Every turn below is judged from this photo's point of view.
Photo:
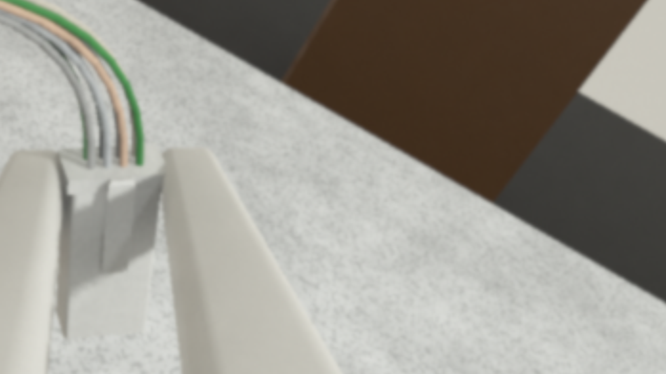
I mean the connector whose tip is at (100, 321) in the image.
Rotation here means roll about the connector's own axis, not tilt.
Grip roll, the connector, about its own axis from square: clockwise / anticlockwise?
anticlockwise
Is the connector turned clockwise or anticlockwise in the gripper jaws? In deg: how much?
anticlockwise, 13°
